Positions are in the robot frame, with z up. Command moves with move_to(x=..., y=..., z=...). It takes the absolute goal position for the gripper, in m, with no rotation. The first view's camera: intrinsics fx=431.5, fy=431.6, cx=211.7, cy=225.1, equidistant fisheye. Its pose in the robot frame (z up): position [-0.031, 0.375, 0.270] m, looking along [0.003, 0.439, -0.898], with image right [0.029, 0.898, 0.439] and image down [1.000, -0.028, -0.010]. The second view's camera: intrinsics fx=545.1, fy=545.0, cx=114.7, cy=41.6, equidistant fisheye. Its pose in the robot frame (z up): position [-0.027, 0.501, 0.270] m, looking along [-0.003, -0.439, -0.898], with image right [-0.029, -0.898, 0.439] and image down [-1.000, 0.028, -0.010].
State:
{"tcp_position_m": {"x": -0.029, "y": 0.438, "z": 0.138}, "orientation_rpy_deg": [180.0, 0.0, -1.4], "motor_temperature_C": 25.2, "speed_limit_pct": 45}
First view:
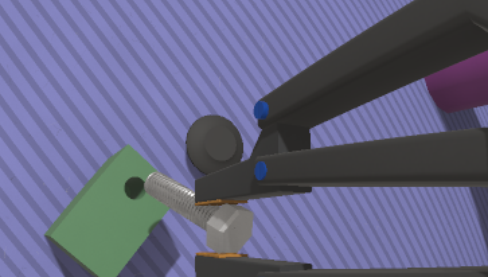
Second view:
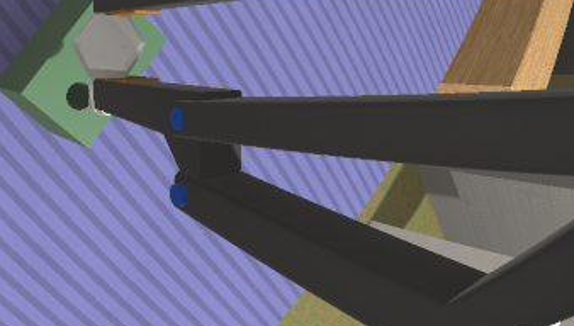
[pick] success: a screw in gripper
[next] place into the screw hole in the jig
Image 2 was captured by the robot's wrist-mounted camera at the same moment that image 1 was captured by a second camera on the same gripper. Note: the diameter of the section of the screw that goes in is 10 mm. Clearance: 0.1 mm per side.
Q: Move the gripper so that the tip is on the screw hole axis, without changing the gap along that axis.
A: move_to(x=-0.029, y=0.437, z=0.138)
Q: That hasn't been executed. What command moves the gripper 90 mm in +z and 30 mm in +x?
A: move_to(x=0.001, y=0.438, z=0.228)
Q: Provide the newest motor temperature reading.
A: 25.2 C
